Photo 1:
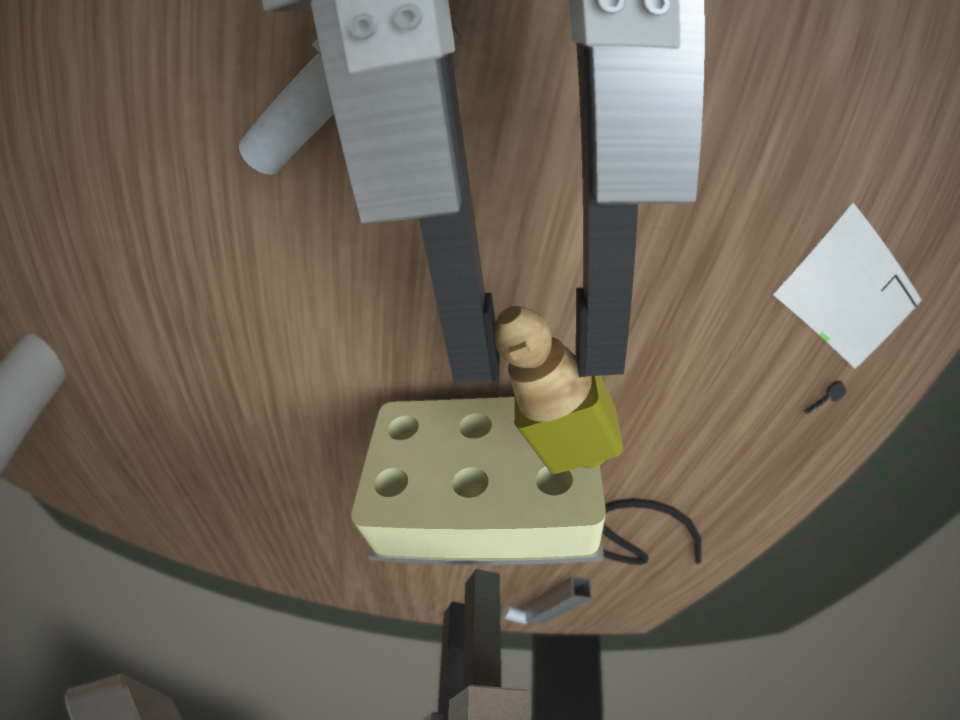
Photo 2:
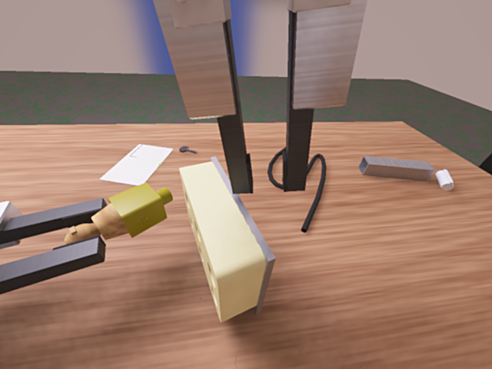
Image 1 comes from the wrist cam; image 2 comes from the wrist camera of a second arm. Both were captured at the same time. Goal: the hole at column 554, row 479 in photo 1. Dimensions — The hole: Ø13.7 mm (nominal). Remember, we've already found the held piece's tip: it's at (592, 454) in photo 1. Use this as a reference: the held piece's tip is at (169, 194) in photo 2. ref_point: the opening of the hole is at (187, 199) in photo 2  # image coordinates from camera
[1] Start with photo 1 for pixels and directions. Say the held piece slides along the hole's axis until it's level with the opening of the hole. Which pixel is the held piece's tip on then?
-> (590, 472)
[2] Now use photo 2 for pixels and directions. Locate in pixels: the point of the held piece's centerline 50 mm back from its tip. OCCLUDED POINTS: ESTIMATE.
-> (98, 229)
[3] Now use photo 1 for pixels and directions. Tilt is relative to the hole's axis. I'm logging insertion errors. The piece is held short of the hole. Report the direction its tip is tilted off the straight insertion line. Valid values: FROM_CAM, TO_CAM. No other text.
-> FROM_CAM
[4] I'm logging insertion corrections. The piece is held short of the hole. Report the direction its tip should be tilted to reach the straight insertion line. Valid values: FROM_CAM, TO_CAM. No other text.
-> TO_CAM
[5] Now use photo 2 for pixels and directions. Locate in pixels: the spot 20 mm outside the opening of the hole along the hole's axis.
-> (159, 206)
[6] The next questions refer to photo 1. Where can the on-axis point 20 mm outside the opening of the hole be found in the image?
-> (554, 446)
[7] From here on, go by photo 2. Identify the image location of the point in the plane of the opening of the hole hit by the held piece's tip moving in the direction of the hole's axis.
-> (183, 190)
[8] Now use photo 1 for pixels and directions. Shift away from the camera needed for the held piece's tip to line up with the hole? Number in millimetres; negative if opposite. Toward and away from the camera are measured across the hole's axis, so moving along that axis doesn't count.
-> -3.6
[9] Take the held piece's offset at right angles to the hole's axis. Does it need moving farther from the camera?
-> No.
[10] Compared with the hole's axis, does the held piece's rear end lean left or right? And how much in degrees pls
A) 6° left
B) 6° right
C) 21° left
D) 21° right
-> C
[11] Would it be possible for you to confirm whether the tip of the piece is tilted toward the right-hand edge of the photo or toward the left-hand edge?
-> It is tilted toward the right-hand edge.
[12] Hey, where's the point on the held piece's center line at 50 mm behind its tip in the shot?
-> (535, 358)
